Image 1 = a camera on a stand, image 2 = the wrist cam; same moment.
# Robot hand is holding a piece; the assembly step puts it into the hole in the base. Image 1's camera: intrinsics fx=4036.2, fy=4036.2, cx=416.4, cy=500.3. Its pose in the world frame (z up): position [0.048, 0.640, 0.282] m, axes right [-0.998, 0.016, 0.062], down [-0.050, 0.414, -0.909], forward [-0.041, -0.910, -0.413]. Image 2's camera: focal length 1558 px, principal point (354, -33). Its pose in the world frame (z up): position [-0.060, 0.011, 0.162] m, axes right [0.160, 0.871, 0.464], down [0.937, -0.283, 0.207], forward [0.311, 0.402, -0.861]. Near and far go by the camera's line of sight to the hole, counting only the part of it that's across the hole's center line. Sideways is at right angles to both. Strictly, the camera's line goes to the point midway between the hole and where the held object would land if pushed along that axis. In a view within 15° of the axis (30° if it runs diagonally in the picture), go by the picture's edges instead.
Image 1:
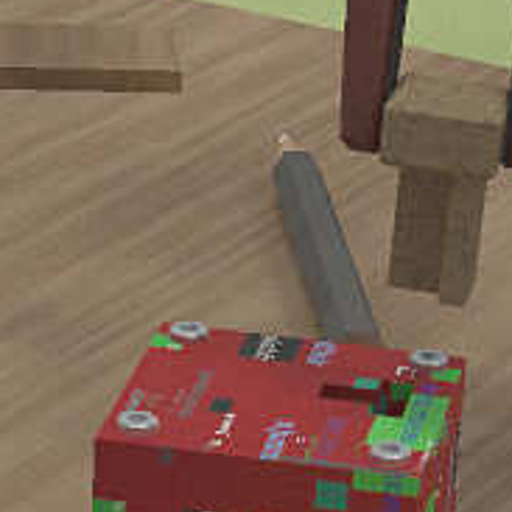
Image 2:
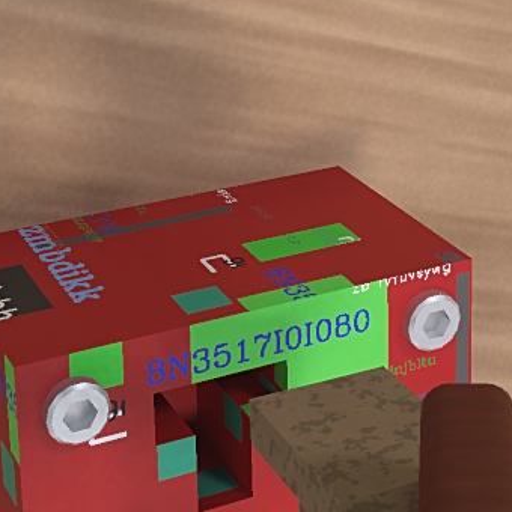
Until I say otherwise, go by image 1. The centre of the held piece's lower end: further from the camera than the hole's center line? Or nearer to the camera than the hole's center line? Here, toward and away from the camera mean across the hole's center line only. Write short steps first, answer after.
Image 1: tip at (429, 288), hole at (364, 395)
Image 2: tip at (320, 449), hole at (223, 441)
Let g be the gap along the axis, d the offset away from image 1's camera, and s the offset to the right in image 1
s ≈ 9.1 mm
In image 1 it looks 17.4 mm out along the axis: 0.92 g + 0.39 d = 17.4
In image 2 it looks 5.8 mm across the axis (right is positive): -0.91 d + 0.42 s = 5.8
Solving: g = 19.8 mm, d = -2.2 mm
Answer: Nearer
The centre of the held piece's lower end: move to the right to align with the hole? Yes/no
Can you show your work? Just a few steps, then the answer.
Tip at (429, 288), hole at (364, 395)
Gap along the axis ≈ 19.9 mm
Pushed straight in, it lands at (421, 405)
Its miss has a component of 57.1 px to the right
Scale that way ≈ 6.29 px/mm
Offset = 57.1 / 6.29 = 9.1 mm
Answer: No
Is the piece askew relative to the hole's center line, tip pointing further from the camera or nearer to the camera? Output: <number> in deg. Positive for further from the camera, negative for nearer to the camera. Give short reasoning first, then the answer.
If it were straight, the piece would be seen about 69° from end-on
It's seen about 70° from end-on
Its back end leans 70 - 69 = 1° further from the camera, so its tip points nearer to the camera
Answer: -1
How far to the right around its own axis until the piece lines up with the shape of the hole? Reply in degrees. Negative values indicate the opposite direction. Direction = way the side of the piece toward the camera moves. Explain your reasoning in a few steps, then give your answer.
Across its tip, its midline runs from (389, 282) to (469, 294)
Matched to the hole, that would run from (389, 281) to (469, 294)
So it's rolled about 0°
Answer: 0
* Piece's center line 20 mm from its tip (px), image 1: (443, 167)
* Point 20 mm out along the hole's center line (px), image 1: (371, 278)
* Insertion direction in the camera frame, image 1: [-0.06, 0.91, 0.41]
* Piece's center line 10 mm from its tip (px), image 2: (370, 503)
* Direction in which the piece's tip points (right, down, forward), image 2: [-0.43, -0.17, 0.88]
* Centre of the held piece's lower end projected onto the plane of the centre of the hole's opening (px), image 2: (230, 354)
